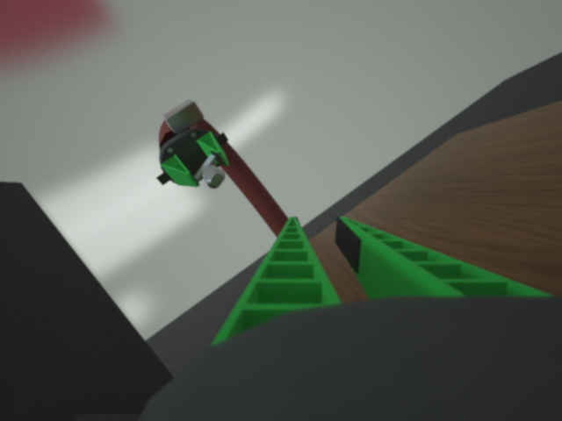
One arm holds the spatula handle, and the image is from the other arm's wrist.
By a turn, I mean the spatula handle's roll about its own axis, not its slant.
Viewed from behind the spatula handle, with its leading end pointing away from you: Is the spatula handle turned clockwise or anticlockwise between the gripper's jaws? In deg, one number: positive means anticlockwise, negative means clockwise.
-18
